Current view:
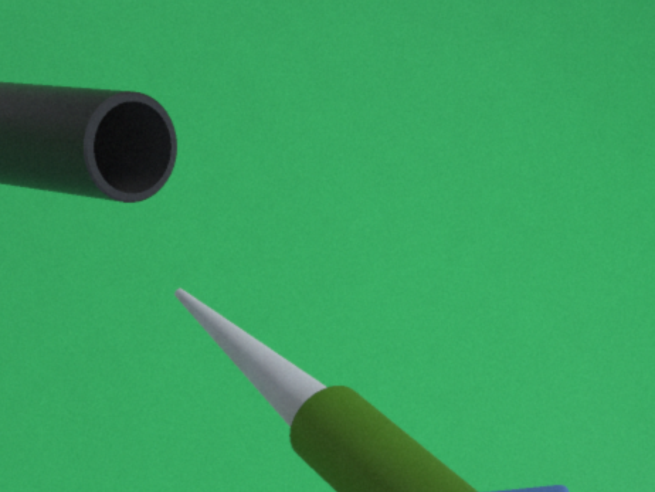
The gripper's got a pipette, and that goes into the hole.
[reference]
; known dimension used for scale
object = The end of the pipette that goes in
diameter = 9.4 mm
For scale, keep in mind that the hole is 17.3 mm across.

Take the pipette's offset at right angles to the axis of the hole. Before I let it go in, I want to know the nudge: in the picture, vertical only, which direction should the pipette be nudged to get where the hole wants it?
Up

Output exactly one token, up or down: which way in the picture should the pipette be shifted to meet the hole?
up

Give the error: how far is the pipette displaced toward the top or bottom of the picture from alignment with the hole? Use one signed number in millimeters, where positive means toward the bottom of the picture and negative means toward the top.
+26.1 mm

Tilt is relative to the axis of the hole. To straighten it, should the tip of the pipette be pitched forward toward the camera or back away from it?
The tip should be pitched forward toward the camera.

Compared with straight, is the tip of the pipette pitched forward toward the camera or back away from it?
The tip is pitched back away from the camera.

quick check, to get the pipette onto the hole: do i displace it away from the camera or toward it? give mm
toward the camera, 13.6 mm

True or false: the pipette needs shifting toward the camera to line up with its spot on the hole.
True

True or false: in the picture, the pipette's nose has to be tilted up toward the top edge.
False

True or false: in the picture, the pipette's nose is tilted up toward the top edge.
True
